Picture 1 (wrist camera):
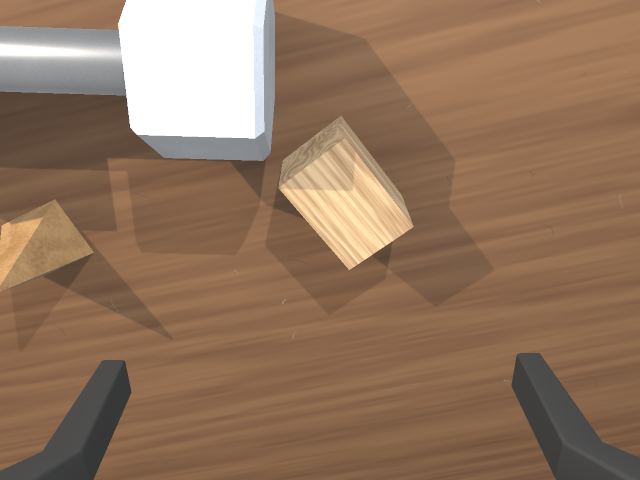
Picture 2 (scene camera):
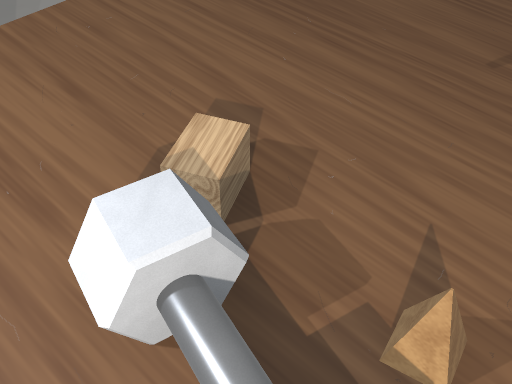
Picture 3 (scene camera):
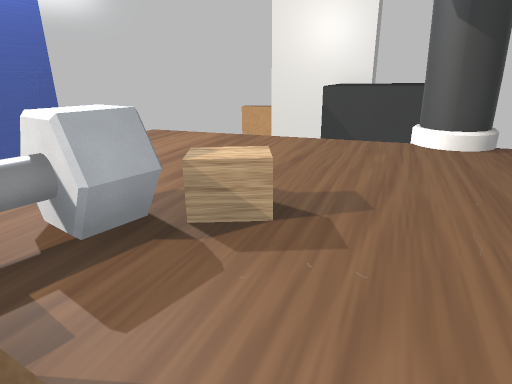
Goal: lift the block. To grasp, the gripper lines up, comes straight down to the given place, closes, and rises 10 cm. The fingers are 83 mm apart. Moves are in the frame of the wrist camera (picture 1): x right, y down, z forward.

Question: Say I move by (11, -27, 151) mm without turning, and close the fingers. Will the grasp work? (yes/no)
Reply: no

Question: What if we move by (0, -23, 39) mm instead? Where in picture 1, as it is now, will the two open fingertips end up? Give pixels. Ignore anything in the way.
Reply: (175, 262) and (466, 257)

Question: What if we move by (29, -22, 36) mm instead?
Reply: (277, 267) and (574, 262)

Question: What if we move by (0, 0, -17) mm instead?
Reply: (96, 400) and (546, 392)

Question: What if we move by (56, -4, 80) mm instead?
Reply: (361, 310) and (593, 306)

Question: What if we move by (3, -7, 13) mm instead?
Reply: (161, 335) and (509, 329)
